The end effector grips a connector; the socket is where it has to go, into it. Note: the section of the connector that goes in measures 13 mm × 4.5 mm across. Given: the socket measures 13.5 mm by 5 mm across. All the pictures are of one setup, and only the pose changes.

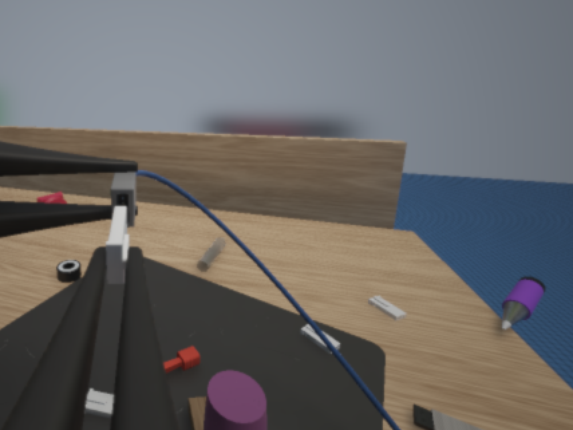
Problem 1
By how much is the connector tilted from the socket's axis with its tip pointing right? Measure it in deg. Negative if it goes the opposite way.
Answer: 0

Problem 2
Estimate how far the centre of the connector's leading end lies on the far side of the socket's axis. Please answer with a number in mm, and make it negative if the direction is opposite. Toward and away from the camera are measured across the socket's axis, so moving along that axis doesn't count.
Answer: 0.0

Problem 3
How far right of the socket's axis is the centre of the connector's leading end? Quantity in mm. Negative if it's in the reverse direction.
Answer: 0.0

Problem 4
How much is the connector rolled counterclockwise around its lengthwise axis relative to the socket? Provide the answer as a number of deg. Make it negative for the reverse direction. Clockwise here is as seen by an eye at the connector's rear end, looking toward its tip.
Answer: 0

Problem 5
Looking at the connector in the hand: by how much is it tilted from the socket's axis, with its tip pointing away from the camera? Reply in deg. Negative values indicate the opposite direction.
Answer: 0
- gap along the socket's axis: 9.8 mm

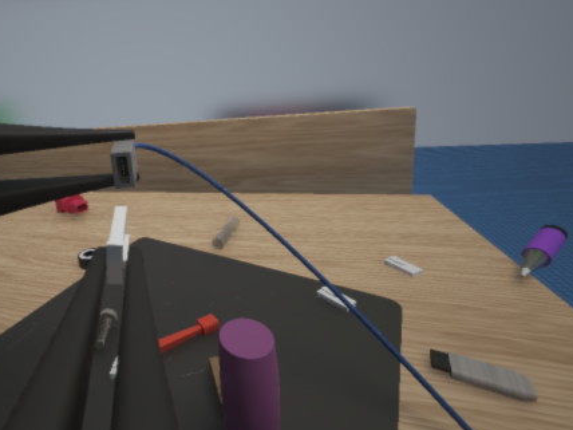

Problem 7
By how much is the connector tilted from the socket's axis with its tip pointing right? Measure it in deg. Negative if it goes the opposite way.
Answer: -1

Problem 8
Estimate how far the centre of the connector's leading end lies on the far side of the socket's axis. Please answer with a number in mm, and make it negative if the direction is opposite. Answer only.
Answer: +9.5

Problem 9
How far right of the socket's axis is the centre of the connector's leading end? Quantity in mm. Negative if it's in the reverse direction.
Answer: +3.0

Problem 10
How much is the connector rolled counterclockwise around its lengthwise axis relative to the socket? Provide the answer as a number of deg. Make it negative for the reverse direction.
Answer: -8
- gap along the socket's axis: 27.5 mm

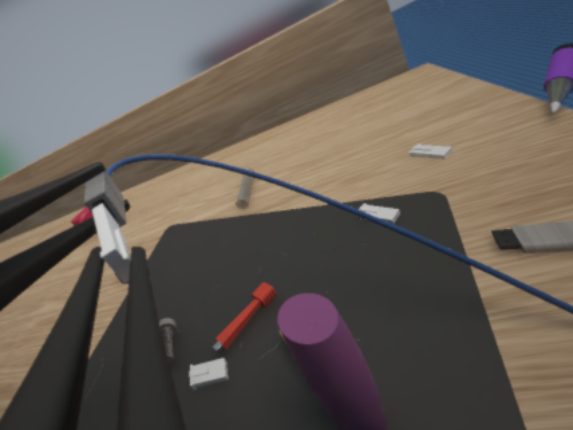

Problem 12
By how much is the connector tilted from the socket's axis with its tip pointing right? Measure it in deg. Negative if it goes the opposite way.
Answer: -9

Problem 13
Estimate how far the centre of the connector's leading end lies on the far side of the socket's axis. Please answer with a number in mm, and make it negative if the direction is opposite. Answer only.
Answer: -1.8

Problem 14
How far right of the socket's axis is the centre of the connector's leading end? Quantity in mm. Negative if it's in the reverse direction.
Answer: -0.1

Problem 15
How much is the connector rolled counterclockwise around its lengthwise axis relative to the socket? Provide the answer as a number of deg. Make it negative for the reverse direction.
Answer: -1

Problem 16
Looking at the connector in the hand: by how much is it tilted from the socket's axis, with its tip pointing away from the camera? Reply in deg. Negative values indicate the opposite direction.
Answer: -3
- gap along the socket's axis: 5.7 mm

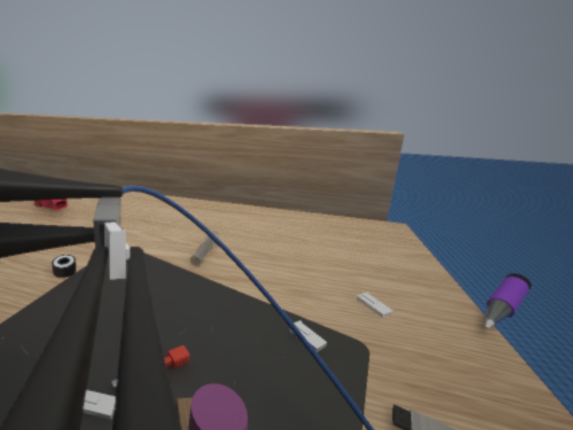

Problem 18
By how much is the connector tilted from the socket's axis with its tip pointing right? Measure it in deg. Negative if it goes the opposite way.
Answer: -7

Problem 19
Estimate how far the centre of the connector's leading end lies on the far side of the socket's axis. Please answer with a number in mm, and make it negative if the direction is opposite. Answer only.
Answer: -4.9

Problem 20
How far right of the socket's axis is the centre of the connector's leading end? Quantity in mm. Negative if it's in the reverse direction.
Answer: +1.8

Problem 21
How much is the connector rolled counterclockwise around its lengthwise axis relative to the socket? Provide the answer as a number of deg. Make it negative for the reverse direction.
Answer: -3

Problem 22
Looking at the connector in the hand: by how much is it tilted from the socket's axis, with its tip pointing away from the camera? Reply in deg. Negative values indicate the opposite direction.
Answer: +29
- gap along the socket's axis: 6.9 mm
